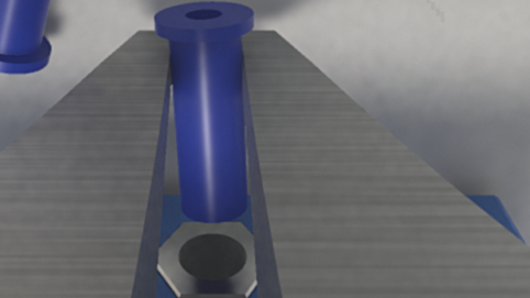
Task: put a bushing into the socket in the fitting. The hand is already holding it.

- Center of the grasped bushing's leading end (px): (214, 205)
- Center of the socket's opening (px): (212, 255)
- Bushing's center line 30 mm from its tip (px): (204, 34)
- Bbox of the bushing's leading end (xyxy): [181, 188, 247, 223]
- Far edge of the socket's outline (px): (212, 233)
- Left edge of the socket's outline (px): (178, 255)
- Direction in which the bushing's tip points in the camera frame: [0.05, 0.94, 0.34]
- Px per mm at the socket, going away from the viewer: 4.0
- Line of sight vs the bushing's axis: 59°
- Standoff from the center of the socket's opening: 8.9 mm
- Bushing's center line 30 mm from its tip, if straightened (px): (215, 42)
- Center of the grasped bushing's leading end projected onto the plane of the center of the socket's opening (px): (214, 246)
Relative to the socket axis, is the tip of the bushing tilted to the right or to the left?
Right
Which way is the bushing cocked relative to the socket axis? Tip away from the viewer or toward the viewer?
Toward
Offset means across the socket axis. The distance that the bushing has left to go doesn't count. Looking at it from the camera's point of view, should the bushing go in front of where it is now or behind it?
front
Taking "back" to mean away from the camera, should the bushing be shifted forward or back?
forward
